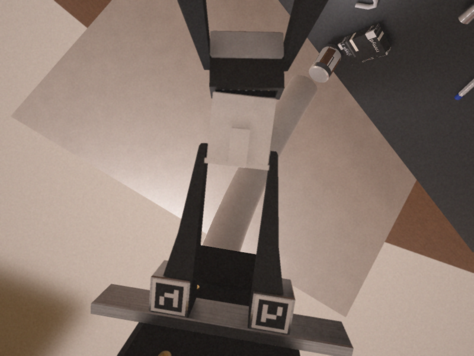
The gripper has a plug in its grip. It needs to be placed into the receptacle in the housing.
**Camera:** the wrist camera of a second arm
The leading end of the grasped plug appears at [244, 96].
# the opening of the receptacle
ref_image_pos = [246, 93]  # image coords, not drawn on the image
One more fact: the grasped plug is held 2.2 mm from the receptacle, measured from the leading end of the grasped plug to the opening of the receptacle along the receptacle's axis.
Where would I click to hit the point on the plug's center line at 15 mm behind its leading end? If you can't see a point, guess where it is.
[240, 135]
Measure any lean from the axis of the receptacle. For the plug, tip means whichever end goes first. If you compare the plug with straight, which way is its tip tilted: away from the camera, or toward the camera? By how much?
Toward the camera, 17 degrees
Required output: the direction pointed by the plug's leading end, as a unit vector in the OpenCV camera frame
[0.11, -0.98, -0.16]
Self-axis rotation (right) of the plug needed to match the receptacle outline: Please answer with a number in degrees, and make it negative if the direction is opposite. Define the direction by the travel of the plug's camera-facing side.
2
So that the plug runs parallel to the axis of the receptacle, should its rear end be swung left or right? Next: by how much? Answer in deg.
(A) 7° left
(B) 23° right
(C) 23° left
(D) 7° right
D
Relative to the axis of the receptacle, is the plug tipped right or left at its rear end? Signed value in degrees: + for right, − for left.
-7
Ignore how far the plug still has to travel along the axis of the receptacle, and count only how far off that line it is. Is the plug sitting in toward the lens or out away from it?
in
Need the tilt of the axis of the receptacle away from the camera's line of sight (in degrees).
64°
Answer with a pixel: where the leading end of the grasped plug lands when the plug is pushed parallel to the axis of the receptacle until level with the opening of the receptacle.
[244, 90]
